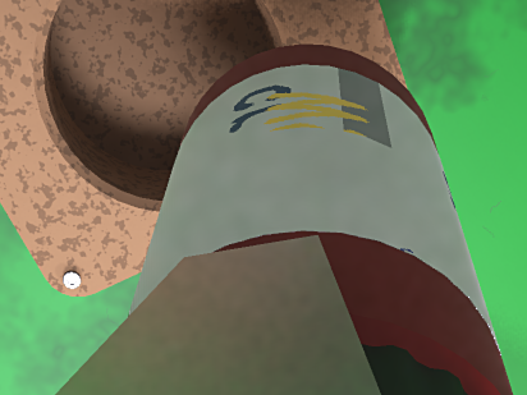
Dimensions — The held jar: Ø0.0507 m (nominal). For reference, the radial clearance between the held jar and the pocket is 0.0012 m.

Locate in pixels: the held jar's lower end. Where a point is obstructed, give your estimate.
(307, 176)
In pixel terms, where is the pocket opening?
(168, 82)
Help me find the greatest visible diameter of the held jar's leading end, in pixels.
236 px
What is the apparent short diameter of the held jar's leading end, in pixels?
229 px
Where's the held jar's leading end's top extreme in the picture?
(307, 52)
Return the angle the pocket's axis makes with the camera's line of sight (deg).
10 degrees
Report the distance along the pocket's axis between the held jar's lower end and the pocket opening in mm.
Hard to tell from nearly end-on: about 29 to 54 mm. A side view would settle it.
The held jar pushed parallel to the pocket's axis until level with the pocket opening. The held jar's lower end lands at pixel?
(281, 136)
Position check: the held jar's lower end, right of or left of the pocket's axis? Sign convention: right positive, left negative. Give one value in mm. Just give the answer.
24.7
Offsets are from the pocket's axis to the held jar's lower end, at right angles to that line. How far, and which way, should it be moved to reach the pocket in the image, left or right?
24.7 mm left
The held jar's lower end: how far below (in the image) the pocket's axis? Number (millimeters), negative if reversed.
12.4
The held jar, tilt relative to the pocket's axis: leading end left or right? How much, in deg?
right, 10 degrees
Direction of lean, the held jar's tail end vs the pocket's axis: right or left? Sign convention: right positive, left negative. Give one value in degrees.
-10
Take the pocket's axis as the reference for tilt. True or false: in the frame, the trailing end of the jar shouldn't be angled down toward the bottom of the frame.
True
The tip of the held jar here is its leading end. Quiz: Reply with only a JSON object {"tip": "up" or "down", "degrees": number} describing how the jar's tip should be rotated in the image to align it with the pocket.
{"tip": "down", "degrees": 6}
